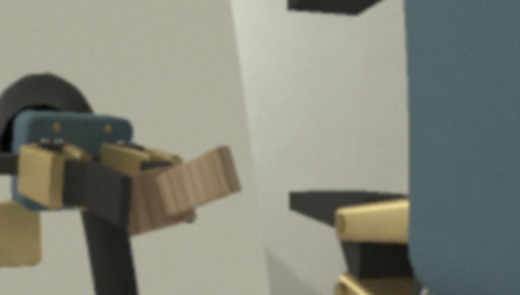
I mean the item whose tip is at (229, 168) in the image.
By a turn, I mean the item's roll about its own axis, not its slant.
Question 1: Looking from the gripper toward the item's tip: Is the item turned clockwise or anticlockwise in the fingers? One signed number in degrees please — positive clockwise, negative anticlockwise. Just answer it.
10
